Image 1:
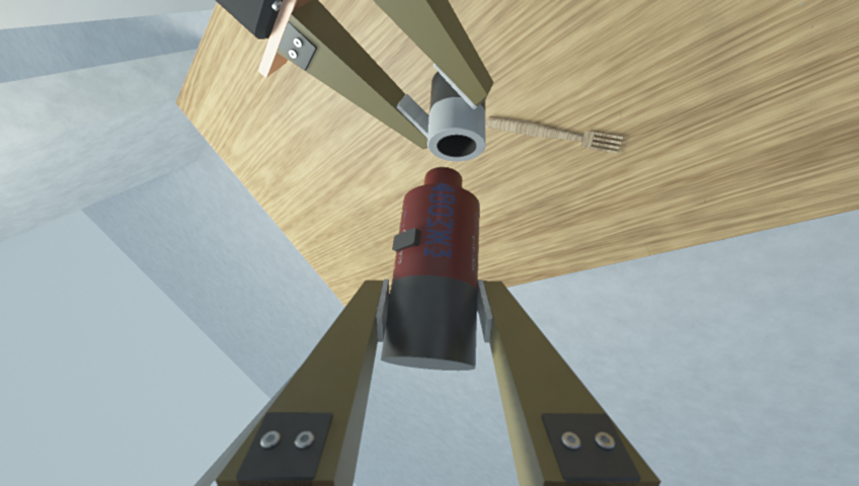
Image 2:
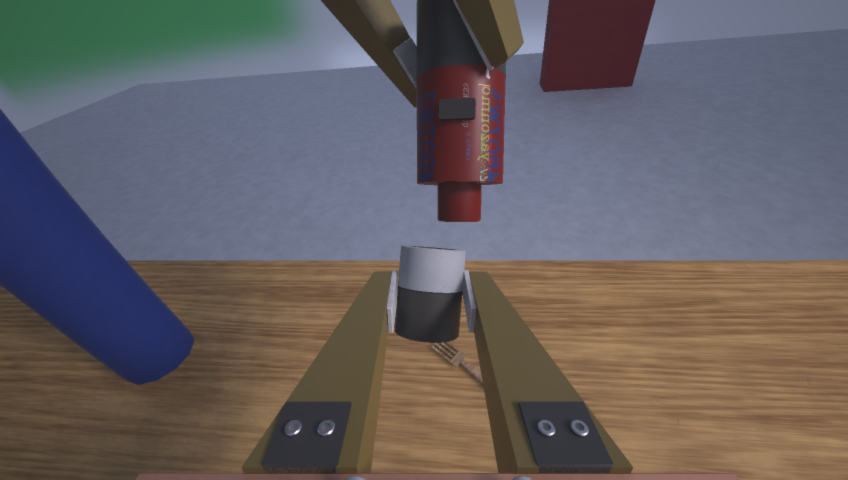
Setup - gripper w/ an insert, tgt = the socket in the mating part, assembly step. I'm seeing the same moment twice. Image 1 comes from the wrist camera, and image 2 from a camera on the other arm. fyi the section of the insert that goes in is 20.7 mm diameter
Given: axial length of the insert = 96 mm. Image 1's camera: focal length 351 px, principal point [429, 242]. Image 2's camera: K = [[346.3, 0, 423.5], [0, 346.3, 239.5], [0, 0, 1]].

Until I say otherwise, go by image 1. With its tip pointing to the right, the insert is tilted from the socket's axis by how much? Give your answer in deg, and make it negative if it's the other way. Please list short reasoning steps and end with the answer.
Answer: Tip at [443, 178]
50 mm back along its center line: [436, 263]
If it were straight, that would be at [439, 267]
The difference has a component of 3.3 px to the left
At about 2.04 px/mm, that's 3.3 / 2.04 = 1.6 mm
Its tail end leans asin(1.6 / 50) = 2° that way, so its tip points to the right
So: +2
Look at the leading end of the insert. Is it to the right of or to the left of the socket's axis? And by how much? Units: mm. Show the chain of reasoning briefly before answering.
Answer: Tip at [443, 178], socket at [456, 146]
Gap along the axis ≈ 13.8 mm
Pushed straight in, it lands at [444, 155]
Its miss has a component of 11.6 px to the left
Scale that way ≈ 1.85 px/mm
Offset = 11.6 / 1.85 = 6.3 mm
So: 6.3 mm left
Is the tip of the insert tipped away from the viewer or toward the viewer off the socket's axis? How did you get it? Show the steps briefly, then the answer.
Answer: If it were straight, the insert would be seen about 61° from end-on
It's seen about 54° from end-on
Its tail end leans 61 - 54 = 7° toward the viewer, so its tip points away from the viewer
So: away
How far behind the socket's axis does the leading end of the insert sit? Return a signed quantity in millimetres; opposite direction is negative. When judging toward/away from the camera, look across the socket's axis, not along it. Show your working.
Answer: Image 1: tip at [443, 178], socket at [456, 146]
Image 2: tip at [458, 220], socket at [433, 248]
Let g be the gap along the axis, d the offset away from image 1's camera, and s the offset to the right in image 1
s ≈ -6.3 mm
In image 1 it looks 16.6 mm out along the axis: 0.83 g + 0.55 d + 0.01 s = 16.6
In image 2 it looks 11.1 mm across the axis (right is positive): 0.76 d - 0.65 s = 11.1
Solving: g = 14.0 mm, d = 9.2 mm
So: +9.2
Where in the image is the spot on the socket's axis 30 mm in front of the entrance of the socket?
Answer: [454, 198]
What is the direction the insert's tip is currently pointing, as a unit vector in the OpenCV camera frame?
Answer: [0.09, -0.90, 0.43]
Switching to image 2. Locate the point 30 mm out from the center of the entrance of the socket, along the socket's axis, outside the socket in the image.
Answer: [438, 184]
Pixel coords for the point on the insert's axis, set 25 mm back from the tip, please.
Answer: [459, 167]
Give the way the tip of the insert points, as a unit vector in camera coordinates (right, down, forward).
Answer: [0.00, 0.99, 0.11]
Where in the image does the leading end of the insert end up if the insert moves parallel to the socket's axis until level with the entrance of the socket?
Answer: [456, 249]
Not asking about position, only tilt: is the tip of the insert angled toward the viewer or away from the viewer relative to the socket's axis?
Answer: away
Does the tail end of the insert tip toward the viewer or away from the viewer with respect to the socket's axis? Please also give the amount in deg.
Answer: 6° toward
